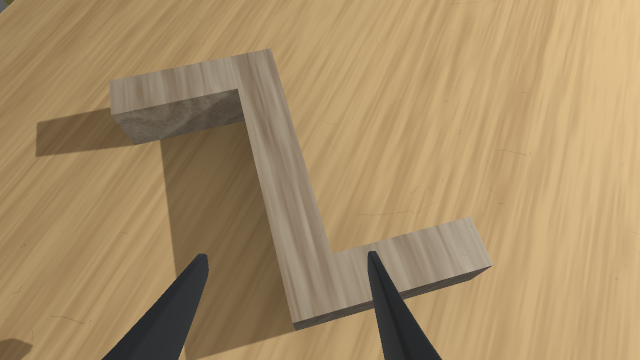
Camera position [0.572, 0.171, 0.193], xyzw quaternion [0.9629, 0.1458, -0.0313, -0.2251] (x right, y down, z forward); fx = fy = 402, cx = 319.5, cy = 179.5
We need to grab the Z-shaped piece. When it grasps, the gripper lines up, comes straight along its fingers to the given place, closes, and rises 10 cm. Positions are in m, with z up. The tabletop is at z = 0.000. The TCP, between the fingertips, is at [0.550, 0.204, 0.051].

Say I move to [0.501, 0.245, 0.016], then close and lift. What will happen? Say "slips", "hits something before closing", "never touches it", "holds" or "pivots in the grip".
hits something before closing

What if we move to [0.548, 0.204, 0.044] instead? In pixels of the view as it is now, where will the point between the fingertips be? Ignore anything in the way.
[284, 264]

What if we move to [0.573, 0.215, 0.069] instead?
[363, 236]

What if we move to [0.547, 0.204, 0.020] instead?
[285, 278]

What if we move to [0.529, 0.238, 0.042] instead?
[266, 176]
